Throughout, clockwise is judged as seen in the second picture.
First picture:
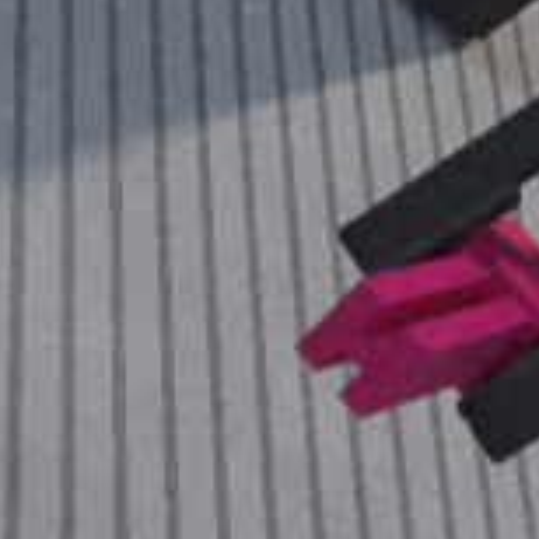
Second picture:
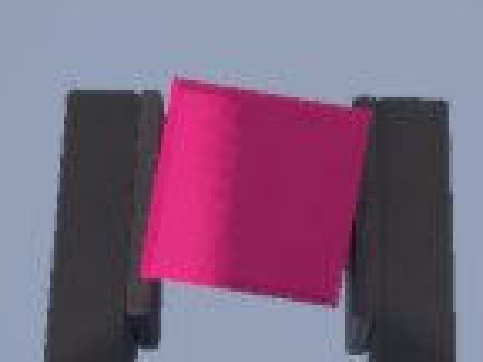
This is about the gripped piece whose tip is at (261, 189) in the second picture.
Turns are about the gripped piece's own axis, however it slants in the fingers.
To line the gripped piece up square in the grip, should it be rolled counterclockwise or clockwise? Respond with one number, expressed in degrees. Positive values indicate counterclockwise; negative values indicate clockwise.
+8
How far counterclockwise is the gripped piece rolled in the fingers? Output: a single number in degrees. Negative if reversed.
-8
